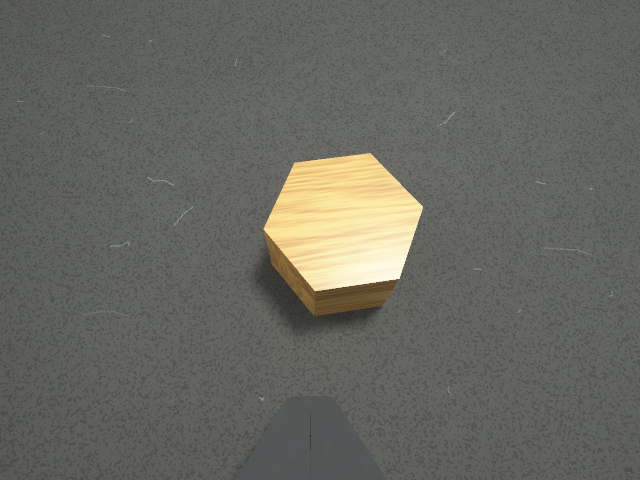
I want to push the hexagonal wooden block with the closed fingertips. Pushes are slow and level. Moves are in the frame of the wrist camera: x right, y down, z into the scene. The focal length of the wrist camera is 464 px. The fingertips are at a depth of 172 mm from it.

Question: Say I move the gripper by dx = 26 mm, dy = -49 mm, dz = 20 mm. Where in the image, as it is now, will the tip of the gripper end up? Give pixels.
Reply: (374, 266)

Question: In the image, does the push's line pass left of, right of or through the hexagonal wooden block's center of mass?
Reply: Right of it

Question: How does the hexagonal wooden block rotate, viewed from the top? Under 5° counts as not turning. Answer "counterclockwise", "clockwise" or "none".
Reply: counterclockwise

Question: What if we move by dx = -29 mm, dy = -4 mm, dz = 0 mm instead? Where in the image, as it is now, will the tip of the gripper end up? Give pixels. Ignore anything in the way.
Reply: (230, 389)
